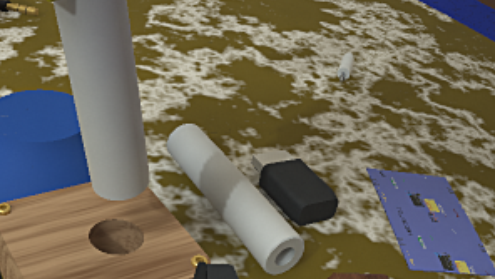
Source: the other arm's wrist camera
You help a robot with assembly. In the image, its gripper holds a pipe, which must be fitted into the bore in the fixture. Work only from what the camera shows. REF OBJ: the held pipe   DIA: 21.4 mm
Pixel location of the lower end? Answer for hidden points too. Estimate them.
(120, 180)
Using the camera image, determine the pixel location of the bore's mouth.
(116, 236)
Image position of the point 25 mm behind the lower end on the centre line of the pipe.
(111, 126)
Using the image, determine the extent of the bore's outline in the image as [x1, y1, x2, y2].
[88, 219, 143, 254]
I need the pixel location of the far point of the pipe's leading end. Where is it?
(121, 161)
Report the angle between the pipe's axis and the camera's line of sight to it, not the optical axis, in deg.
48
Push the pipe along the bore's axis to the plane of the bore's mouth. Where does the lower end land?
(116, 236)
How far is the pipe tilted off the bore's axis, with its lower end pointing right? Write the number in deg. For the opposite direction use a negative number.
10
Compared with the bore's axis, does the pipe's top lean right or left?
Left
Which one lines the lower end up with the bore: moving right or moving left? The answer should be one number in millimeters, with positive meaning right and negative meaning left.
0
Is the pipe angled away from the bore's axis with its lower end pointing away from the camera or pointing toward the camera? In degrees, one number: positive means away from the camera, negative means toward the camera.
8
